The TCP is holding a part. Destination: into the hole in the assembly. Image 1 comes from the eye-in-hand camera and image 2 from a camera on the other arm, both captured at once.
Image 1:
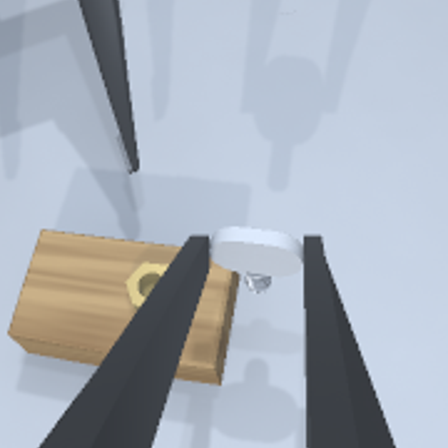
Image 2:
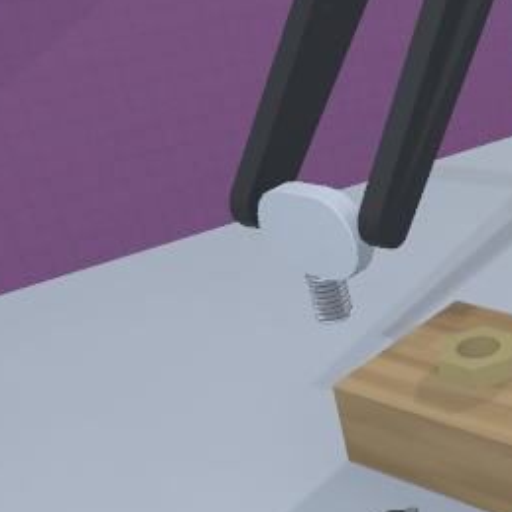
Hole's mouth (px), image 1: (151, 285)
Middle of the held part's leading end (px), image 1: (258, 282)
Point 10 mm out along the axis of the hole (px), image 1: (144, 271)
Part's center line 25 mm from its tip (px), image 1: (256, 241)
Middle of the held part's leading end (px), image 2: (335, 315)
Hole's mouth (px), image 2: (478, 347)
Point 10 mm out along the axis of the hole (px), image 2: (472, 302)
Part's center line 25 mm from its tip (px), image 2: (307, 204)
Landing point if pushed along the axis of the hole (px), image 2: (336, 321)
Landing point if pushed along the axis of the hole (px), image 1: (258, 284)

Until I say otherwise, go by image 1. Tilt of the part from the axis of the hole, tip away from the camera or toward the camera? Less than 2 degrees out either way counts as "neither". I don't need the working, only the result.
neither

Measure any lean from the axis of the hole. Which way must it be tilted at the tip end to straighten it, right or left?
right

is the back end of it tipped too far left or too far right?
right

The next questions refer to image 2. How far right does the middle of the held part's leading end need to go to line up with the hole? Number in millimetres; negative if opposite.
27.2

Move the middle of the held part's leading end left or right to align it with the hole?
Right

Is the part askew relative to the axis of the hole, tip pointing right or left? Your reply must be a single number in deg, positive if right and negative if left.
2
